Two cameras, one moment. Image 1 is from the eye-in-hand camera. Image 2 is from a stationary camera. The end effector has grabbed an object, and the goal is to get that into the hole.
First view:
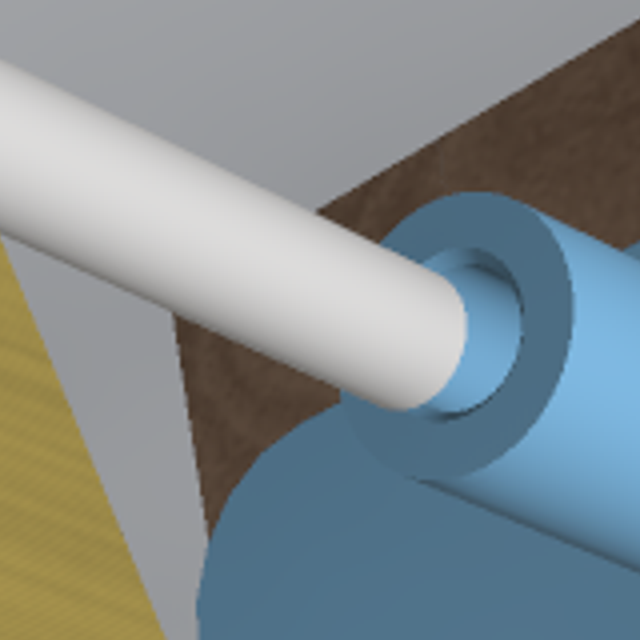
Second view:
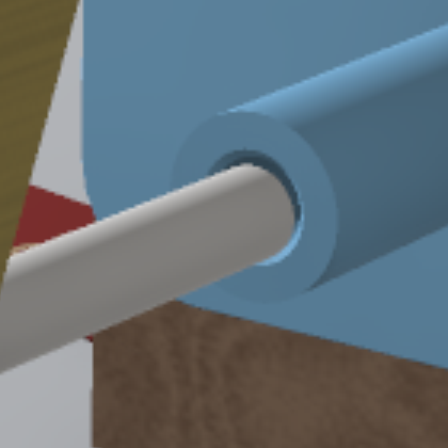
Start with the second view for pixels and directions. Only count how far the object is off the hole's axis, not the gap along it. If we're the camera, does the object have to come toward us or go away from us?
away from us
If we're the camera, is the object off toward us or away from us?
toward us
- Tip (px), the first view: (407,339)
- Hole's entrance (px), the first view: (450,333)
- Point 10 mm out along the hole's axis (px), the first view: (307,268)
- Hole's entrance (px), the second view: (252,207)
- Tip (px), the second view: (252,212)
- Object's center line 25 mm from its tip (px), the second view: (34,302)
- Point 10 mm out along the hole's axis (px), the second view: (171,242)
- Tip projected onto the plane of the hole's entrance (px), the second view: (267,206)
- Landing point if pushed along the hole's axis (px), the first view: (432,350)
